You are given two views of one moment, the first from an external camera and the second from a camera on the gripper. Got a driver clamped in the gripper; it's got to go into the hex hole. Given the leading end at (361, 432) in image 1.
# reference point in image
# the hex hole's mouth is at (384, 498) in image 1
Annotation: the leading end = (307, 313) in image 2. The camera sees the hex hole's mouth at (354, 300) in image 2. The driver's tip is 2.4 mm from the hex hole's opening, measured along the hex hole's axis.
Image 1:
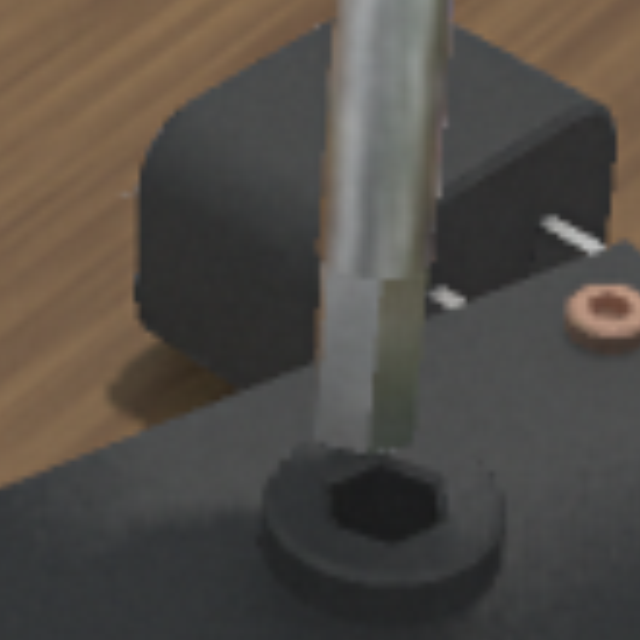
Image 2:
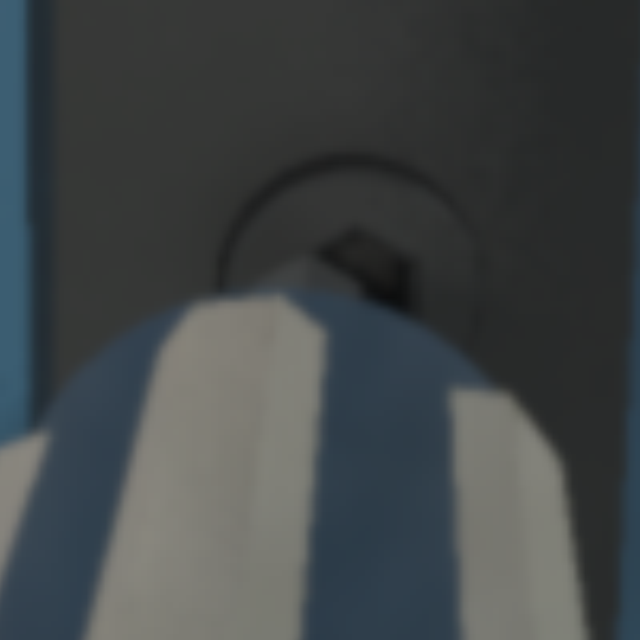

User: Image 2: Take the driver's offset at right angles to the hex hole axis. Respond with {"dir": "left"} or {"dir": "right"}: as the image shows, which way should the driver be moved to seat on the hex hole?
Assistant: {"dir": "right"}

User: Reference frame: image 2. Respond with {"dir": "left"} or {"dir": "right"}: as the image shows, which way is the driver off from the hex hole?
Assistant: {"dir": "left"}
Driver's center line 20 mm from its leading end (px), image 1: (389, 64)
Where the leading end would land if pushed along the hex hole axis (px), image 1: (359, 469)
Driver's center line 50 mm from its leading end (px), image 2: (276, 599)
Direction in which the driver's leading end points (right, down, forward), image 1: [-0.01, 0.88, 0.47]

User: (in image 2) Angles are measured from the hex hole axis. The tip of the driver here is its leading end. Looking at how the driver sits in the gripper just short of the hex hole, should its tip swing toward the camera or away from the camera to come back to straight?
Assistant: Its tip should swing 8° toward the camera.
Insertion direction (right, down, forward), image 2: [-0.12, -0.39, 0.91]

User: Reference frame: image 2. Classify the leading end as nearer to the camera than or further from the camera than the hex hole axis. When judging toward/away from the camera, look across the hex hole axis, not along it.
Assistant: Nearer

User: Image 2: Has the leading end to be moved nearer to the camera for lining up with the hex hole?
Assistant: No

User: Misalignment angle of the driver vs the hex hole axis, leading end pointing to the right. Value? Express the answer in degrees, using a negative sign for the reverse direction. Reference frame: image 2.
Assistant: 5

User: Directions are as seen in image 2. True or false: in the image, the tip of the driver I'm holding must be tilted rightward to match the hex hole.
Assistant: False

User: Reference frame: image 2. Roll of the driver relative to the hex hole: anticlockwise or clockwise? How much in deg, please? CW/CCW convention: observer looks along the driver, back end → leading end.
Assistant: 0°
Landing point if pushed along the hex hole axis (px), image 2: (301, 297)
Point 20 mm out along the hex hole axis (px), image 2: (411, 445)
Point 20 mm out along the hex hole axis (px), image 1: (408, 169)
